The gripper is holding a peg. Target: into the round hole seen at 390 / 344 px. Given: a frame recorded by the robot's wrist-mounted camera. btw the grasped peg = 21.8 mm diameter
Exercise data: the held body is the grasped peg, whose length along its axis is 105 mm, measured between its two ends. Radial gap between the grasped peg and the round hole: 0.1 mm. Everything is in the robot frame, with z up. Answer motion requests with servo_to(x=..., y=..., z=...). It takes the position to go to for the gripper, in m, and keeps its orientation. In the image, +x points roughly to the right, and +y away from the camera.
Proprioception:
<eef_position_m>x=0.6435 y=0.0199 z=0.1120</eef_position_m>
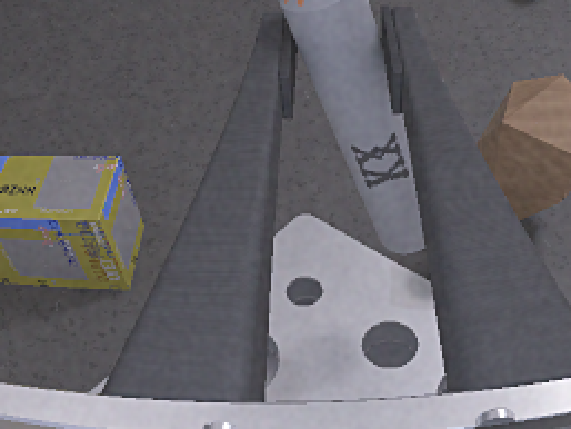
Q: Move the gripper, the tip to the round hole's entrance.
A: servo_to(x=0.6393, y=0.0006, z=0.0650)
